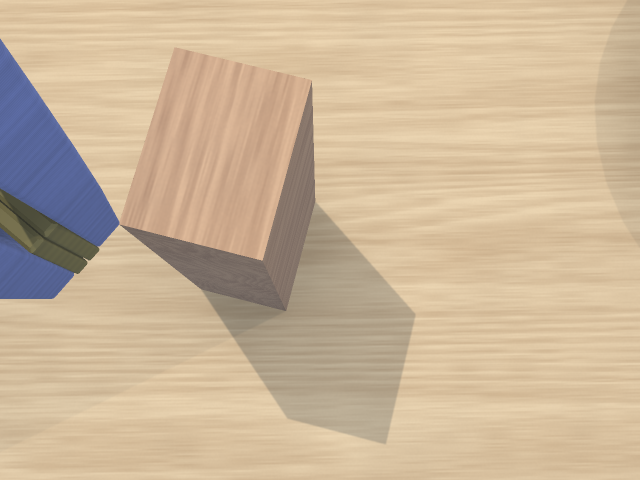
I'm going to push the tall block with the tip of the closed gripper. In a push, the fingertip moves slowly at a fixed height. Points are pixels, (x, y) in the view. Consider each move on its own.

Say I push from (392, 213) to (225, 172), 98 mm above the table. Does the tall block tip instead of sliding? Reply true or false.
true

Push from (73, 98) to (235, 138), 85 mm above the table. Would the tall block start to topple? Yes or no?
Yes
